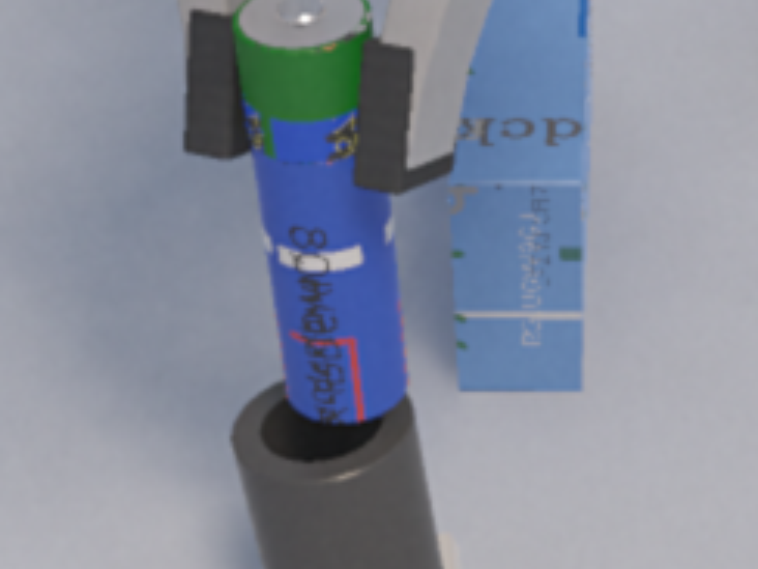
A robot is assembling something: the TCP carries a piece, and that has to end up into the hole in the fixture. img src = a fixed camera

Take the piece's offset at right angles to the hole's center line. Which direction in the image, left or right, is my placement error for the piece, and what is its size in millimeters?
Right, 5.7 mm
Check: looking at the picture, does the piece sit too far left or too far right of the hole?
Too far right
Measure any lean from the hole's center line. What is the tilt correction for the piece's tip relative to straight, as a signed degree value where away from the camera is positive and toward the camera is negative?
-2.3°
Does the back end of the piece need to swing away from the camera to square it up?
Yes
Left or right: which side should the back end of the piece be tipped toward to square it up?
Left
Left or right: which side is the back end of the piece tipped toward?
Right
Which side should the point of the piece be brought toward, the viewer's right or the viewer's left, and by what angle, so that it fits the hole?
The viewer's right, 3.7°
